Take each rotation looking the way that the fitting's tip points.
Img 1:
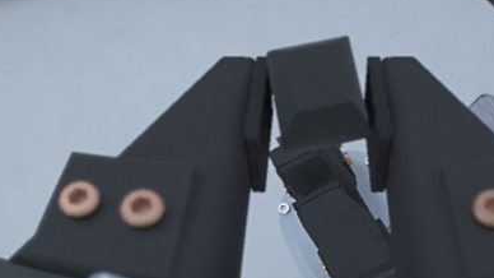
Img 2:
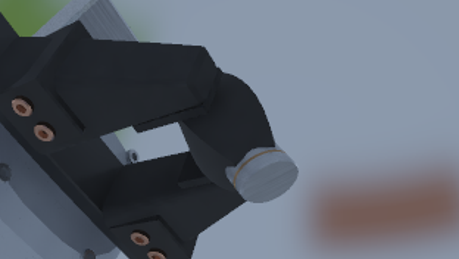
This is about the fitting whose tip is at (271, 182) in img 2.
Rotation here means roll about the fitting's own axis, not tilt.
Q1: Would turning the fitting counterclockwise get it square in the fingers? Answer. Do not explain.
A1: No
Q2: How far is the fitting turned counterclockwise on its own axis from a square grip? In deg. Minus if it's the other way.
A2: 12
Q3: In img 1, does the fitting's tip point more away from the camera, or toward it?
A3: Away
